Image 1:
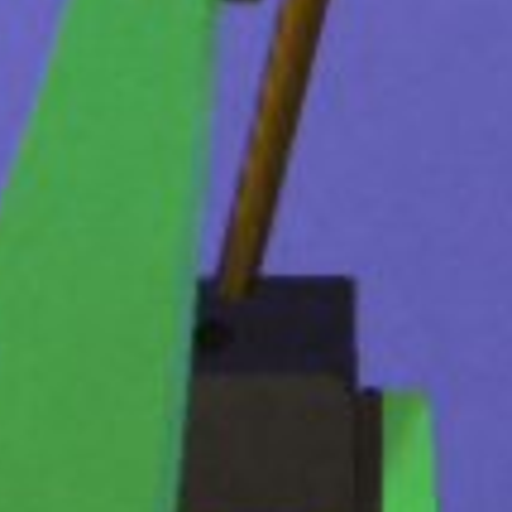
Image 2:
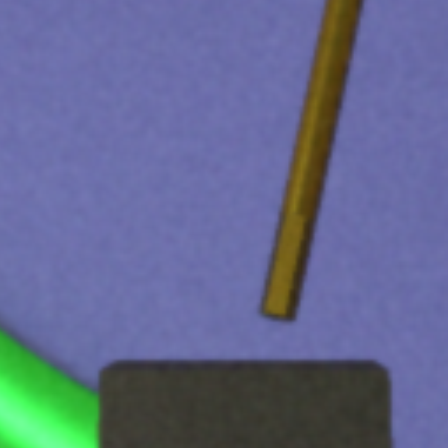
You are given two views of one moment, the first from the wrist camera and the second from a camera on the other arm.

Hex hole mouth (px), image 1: (211, 335)
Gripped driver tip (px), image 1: (234, 284)
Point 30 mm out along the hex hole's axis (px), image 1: (198, 36)
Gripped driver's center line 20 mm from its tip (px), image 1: (274, 121)
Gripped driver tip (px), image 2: (276, 318)
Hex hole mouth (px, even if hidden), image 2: (254, 373)
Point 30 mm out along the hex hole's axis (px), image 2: (253, 90)
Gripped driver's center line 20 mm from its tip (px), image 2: (319, 120)
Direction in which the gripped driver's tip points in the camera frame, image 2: [-0.21, 0.97, -0.10]
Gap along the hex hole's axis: 0.55 cm
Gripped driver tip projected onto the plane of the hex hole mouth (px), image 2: (277, 373)
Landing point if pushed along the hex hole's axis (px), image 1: (236, 336)

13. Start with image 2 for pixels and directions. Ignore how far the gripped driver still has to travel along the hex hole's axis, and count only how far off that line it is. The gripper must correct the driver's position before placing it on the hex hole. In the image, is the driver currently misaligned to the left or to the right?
To the right

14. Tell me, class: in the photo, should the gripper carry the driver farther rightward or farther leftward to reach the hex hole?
It should carry it farther leftward.

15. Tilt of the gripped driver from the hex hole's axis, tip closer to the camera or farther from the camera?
Farther

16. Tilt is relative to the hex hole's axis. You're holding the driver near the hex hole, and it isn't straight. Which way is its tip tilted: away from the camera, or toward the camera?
away

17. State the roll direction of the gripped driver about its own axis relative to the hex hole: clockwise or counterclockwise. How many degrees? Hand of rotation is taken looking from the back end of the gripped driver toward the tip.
Unclear from this view: probably between 3° counterclockwise and 37° counterclockwise. A closer look or another angle would help.

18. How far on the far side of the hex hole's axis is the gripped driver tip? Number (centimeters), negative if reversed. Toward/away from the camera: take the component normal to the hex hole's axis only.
-0.01

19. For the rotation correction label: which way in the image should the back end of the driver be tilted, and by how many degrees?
Left, 12°

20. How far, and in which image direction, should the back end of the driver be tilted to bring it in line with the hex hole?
12° to the left

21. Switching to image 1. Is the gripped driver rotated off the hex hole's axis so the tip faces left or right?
Left

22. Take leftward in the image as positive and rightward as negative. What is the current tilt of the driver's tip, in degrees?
11°

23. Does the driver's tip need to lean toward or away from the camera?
It needs to lean toward the camera.

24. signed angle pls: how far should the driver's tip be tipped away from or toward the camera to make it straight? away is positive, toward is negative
-12°
